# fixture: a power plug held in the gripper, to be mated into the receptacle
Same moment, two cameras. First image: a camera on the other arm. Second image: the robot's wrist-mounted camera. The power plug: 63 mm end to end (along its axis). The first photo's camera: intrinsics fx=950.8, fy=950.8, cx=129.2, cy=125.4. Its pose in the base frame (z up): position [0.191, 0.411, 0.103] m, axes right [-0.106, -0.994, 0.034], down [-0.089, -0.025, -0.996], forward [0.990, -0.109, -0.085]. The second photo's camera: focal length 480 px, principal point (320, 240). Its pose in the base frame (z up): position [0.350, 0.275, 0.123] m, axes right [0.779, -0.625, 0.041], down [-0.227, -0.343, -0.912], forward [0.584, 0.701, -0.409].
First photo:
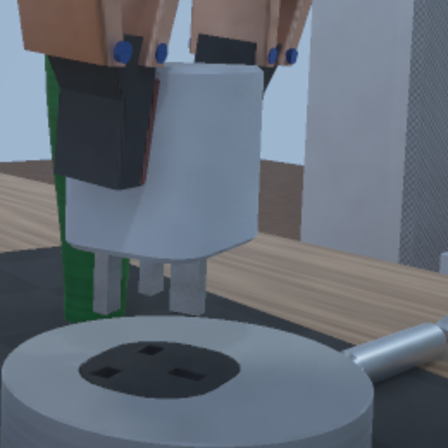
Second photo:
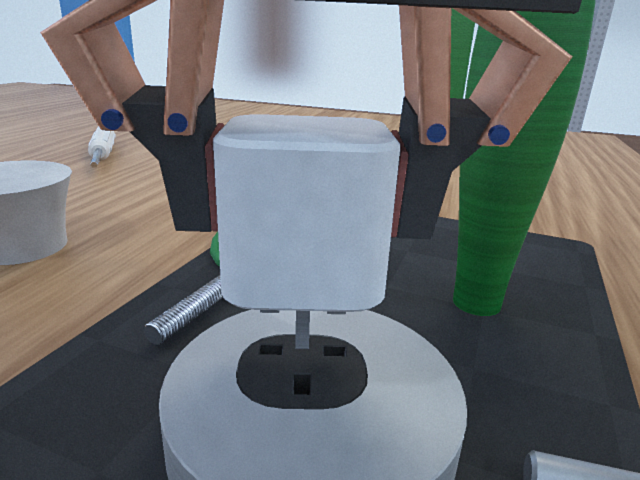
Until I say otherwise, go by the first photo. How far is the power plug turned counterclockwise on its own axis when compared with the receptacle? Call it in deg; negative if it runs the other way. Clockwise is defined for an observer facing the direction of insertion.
0
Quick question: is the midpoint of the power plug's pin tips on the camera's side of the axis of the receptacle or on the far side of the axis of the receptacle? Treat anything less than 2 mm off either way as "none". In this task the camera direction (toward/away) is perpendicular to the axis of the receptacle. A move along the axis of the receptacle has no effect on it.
none
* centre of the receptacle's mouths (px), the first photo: (160, 367)
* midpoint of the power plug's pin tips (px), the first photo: (161, 308)
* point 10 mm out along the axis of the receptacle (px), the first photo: (161, 329)
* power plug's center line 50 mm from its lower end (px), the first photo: (167, 113)
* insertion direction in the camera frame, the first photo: [-0.03, 1.00, 0.09]
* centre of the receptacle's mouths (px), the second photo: (302, 367)
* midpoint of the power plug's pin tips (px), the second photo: (302, 327)
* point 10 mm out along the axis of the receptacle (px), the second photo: (303, 342)
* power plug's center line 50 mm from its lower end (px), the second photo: (306, 173)
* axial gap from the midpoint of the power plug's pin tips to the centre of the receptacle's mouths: 15.6 mm
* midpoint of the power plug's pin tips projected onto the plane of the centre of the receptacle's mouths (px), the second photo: (301, 367)
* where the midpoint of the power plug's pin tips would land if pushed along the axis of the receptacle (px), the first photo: (159, 367)
